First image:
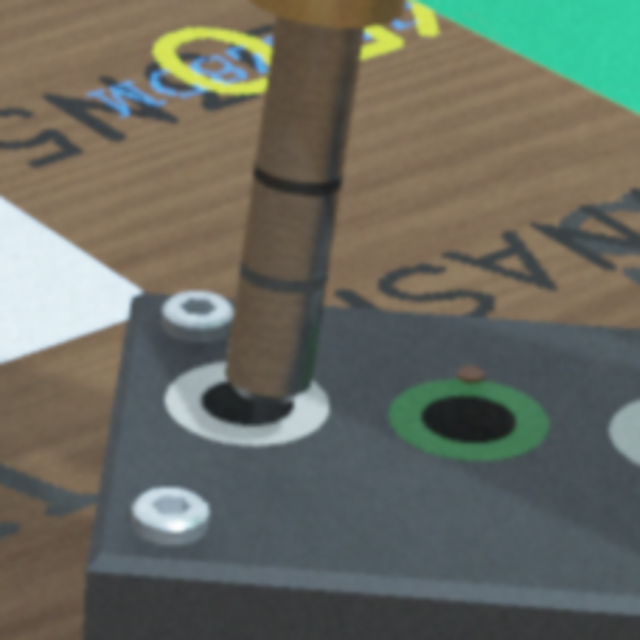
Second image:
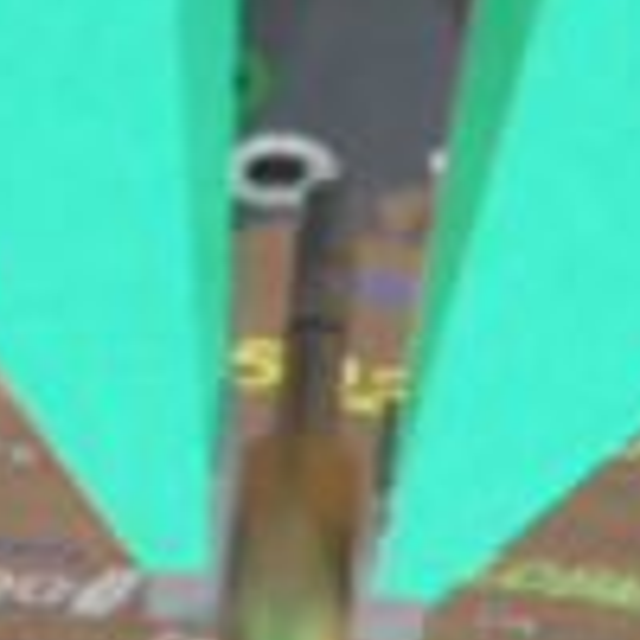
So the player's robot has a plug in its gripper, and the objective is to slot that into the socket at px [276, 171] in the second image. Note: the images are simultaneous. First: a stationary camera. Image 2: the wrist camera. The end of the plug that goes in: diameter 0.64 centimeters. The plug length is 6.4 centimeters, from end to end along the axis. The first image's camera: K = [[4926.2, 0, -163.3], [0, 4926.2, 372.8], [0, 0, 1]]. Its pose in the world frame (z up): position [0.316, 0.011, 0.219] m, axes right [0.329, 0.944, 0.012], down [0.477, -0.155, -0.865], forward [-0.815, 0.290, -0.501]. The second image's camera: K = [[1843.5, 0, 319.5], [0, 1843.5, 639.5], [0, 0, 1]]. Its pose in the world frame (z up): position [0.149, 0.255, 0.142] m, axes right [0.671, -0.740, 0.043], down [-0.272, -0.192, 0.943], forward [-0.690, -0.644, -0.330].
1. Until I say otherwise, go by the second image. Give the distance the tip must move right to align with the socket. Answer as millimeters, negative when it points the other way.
-6
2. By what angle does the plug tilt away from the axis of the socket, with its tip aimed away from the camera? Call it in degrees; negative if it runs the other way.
1
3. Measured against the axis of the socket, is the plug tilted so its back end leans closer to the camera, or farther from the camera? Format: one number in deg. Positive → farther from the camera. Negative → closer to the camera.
-1
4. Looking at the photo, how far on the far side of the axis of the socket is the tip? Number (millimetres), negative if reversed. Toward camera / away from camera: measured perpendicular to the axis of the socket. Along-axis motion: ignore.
-4
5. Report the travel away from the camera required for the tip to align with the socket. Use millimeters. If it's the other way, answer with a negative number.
4
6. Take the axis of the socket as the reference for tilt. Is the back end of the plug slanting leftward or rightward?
It slants leftward.
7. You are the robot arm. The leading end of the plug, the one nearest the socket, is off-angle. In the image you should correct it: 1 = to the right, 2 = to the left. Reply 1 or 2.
2
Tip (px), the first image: (266, 390)
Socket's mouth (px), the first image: (247, 403)
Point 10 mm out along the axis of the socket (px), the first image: (254, 285)
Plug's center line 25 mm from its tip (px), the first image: (313, 67)
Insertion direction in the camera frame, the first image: [-0.01, 0.87, 0.50]
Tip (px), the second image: (333, 190)
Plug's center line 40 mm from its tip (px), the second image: (290, 558)
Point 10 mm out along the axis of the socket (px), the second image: (279, 256)
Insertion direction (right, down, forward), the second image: [-0.04, -0.94, 0.33]
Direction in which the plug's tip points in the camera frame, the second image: [0.10, -0.93, 0.35]
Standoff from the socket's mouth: 5 mm
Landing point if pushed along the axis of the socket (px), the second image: (330, 147)
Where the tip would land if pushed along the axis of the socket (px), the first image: (262, 449)
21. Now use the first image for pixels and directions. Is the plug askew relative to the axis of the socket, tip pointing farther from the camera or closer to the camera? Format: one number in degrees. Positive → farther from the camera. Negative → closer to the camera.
-7
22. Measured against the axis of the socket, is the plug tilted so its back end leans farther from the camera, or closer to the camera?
Farther
